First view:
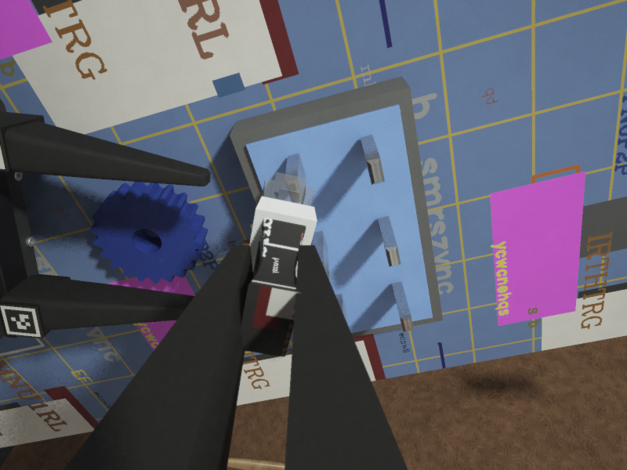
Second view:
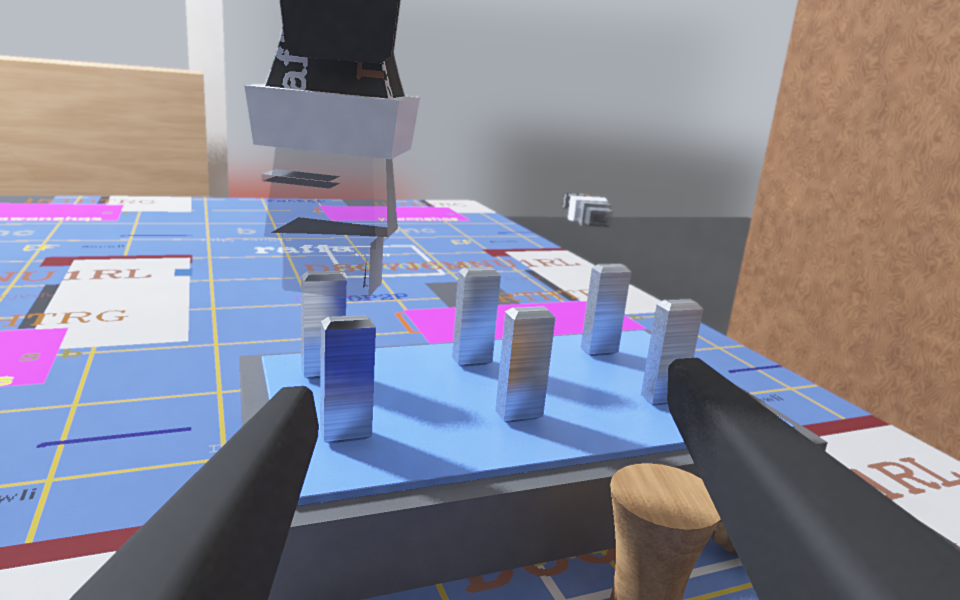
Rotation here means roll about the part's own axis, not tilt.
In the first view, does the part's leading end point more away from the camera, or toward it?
away
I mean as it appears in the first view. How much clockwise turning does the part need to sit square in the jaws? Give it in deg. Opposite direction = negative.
-13
